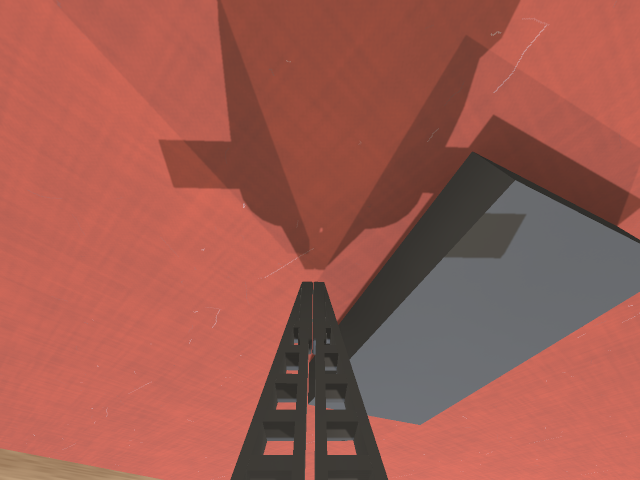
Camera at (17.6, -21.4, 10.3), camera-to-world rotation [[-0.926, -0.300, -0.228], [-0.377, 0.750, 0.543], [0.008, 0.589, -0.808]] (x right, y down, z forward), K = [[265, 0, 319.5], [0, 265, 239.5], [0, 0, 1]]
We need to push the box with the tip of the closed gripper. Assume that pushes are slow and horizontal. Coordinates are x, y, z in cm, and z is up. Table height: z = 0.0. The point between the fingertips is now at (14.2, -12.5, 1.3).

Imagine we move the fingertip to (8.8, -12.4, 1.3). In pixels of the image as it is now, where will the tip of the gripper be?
(407, 316)

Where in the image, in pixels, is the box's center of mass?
(438, 329)

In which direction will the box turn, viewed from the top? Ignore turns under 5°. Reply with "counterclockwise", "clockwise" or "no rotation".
no rotation
